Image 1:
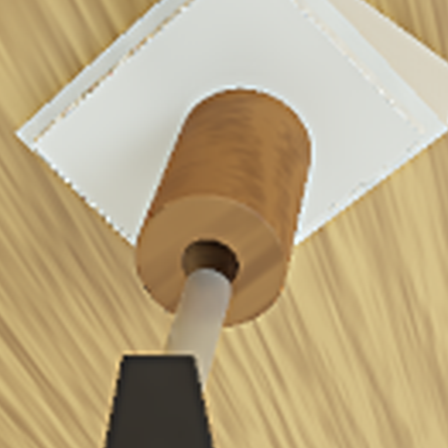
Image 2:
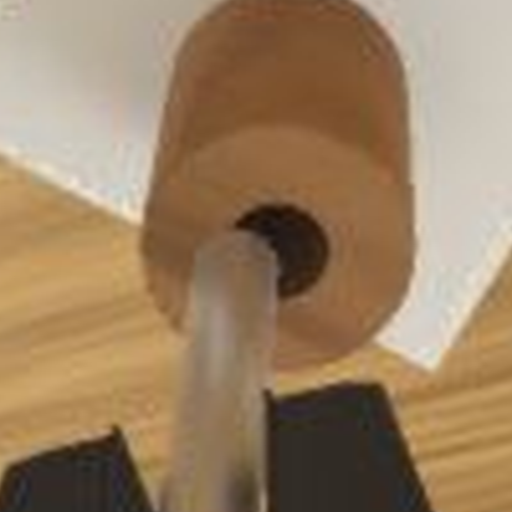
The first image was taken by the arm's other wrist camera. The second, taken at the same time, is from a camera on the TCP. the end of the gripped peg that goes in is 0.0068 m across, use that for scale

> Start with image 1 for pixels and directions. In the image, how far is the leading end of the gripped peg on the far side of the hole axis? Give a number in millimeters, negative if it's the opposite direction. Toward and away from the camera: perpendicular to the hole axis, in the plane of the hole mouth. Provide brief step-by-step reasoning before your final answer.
Image 1: tip at (207, 289), hole at (209, 264)
Image 2: tip at (235, 268), hole at (277, 251)
Let g be the gap along the axis, d the offset away from image 1's camera, and s the offset to the right in image 1
s ≈ 0.8 mm
In image 1 it looks 3.5 mm out along the axis: 0.55 g + 0.84 d = 3.5
In image 2 it looks -3.2 mm across the axis (right is positive): -0.99 d + 0.12 s = -3.2
Solving: g = 1.3 mm, d = 3.3 mm
Answer: 3.3
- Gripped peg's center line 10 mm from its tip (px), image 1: (195, 328)
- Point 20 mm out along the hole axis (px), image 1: (184, 345)
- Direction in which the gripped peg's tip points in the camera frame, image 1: [0.19, -0.51, 0.84]
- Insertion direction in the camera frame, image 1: [0.19, -0.51, 0.84]
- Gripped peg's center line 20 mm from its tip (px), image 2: (223, 382)
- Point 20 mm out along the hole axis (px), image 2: (269, 363)
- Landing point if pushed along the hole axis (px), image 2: (236, 262)
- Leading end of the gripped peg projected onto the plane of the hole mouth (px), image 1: (209, 284)
